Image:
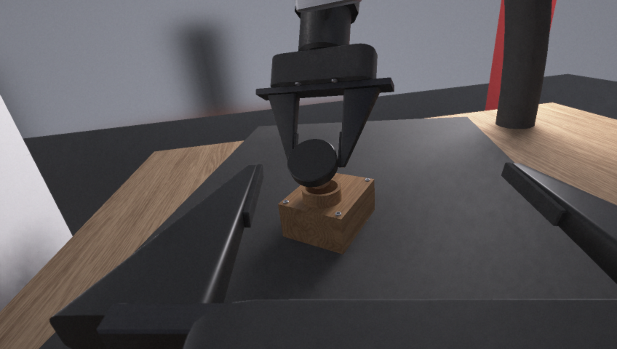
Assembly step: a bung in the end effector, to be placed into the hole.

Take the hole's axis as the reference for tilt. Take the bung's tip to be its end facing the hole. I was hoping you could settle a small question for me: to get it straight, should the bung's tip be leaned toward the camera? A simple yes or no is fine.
Yes
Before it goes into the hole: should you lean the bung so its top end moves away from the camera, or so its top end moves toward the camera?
away
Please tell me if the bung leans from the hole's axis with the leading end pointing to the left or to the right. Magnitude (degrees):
Right, 9.6 deg
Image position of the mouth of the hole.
(321, 186)
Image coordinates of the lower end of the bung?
(319, 177)
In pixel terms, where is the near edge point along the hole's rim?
(322, 194)
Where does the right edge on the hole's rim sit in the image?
(337, 184)
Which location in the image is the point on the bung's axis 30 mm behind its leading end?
(312, 160)
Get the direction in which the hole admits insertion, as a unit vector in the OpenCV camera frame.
[0.10, 0.90, 0.43]
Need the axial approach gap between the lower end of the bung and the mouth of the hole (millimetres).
9.2 mm
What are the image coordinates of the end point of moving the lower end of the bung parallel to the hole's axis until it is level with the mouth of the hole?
(320, 186)
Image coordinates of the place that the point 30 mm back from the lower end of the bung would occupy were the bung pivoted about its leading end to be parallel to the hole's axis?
(316, 147)
